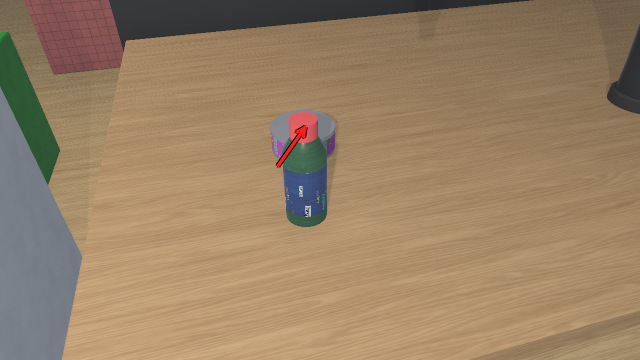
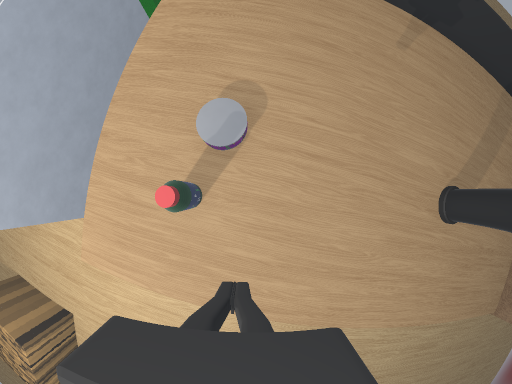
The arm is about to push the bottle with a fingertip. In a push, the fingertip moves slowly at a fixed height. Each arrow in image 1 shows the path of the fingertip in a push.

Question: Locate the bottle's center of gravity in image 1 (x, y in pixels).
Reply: (305, 175)
